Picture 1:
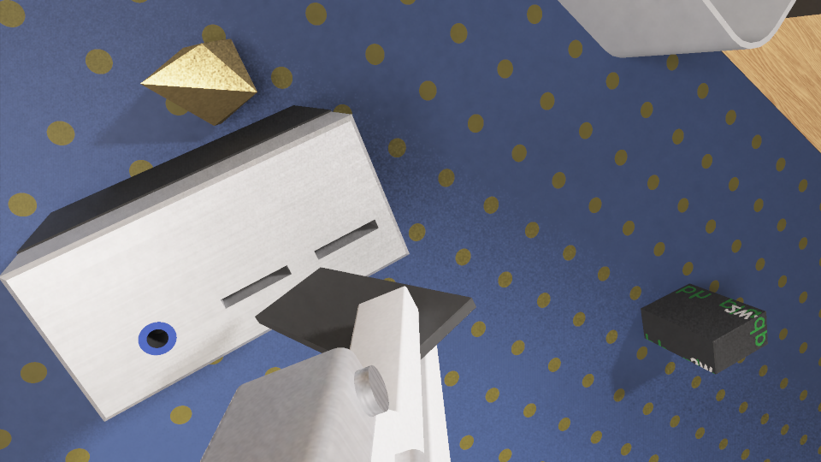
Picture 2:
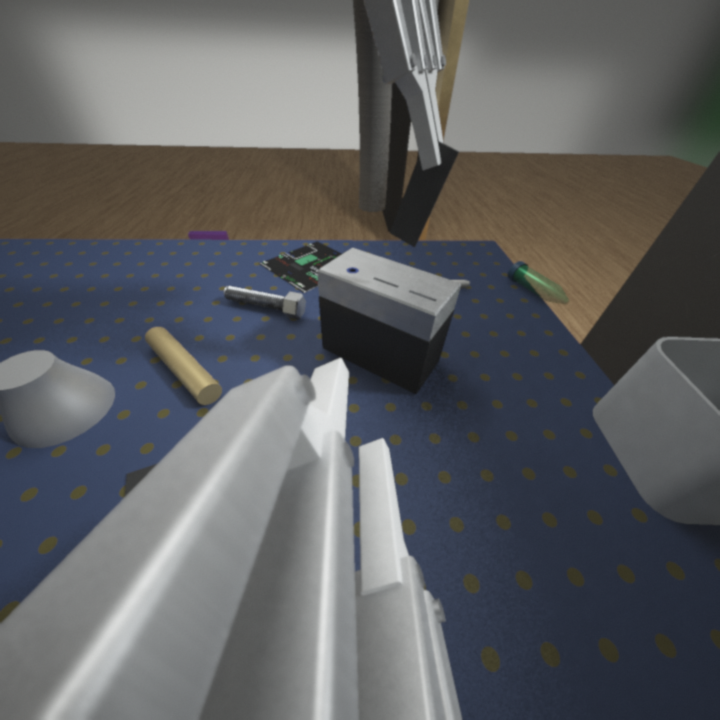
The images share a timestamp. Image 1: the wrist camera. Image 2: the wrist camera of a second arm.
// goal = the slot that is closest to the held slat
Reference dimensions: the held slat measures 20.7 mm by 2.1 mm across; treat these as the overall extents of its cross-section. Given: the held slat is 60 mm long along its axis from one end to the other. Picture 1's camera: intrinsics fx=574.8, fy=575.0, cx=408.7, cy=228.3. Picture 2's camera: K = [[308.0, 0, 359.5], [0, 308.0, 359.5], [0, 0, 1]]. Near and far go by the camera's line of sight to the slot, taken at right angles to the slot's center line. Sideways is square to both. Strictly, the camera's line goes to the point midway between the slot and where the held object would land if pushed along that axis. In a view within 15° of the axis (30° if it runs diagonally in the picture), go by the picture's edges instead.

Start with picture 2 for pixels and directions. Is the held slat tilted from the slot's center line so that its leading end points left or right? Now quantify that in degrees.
Left, 15°
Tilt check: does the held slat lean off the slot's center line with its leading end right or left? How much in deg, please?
Left, 15°
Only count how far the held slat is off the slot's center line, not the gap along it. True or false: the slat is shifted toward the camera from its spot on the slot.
False
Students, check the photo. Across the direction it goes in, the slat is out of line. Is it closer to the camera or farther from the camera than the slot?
Farther
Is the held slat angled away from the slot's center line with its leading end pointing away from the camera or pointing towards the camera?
Away
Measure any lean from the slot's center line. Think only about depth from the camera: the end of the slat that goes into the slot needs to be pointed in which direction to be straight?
Toward the camera
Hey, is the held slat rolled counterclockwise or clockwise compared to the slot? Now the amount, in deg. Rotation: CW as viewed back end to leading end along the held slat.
Counterclockwise, 4°
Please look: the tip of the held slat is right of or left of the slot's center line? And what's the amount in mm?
Right, 9 mm
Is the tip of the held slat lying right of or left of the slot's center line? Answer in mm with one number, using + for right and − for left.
+9
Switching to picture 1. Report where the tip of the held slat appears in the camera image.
(290, 294)
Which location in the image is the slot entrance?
(256, 286)
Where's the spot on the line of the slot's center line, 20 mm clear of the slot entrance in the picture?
(268, 309)
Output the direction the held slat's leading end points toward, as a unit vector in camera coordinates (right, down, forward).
[-0.57, -0.03, 0.82]
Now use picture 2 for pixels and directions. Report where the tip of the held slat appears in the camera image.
(402, 240)
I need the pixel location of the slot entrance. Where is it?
(385, 282)
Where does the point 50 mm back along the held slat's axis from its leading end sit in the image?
(434, 162)
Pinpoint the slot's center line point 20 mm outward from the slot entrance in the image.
(388, 258)
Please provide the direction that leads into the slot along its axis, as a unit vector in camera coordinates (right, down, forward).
[-0.03, 0.70, 0.71]
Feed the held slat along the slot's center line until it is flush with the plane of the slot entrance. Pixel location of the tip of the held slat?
(397, 281)
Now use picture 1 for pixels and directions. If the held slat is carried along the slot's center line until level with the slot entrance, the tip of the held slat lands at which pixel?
(267, 259)
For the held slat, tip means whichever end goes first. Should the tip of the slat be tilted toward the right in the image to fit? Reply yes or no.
yes
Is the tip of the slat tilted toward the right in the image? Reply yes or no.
no
